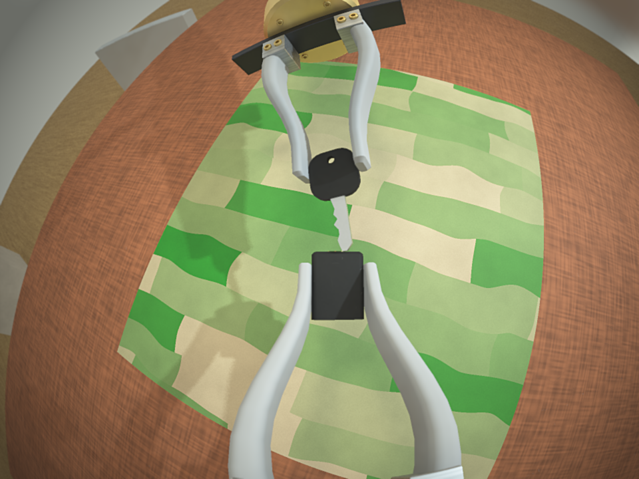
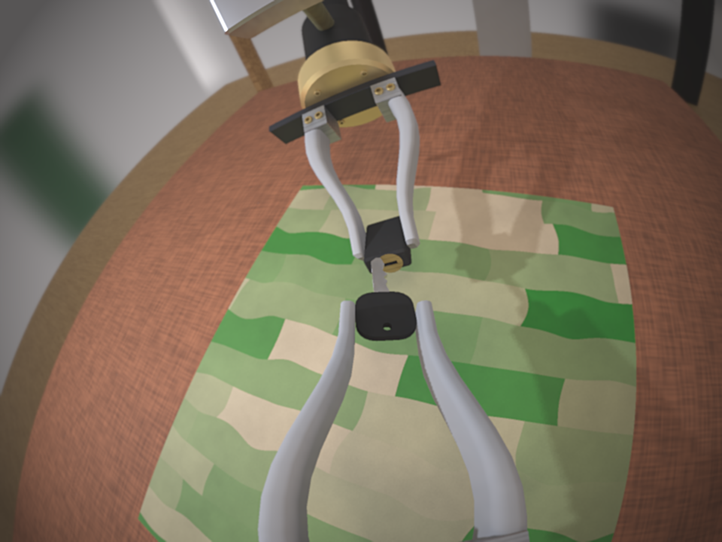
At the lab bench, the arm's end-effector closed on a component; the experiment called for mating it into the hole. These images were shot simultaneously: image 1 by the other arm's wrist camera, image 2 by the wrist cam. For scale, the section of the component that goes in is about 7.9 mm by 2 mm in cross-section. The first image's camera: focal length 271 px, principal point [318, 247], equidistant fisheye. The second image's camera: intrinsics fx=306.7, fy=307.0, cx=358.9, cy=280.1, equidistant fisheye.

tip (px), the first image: [345, 250]
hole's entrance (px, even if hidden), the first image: [334, 253]
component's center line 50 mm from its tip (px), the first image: [330, 156]
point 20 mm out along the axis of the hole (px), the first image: [333, 214]
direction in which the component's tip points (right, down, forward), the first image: [0.13, 0.98, -0.15]
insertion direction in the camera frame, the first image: [0.00, 0.98, -0.19]
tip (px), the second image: [378, 259]
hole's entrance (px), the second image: [390, 263]
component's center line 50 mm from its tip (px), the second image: [387, 332]
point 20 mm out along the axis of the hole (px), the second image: [390, 291]
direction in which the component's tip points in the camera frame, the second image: [-0.04, -0.66, 0.75]
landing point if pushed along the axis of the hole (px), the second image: [378, 258]
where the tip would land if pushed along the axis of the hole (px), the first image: [345, 251]
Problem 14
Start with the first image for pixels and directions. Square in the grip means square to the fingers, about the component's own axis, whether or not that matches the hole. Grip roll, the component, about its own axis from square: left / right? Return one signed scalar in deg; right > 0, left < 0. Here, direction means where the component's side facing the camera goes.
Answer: 0
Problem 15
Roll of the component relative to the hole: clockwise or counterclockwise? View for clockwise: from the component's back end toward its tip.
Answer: clockwise
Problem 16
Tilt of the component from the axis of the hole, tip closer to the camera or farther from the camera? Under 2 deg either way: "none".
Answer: farther
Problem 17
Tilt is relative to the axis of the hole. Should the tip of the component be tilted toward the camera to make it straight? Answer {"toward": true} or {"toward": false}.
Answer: {"toward": true}
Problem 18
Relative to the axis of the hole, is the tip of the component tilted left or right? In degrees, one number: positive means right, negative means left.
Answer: 7
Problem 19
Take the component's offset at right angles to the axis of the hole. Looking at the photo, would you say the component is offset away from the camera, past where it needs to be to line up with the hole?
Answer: No
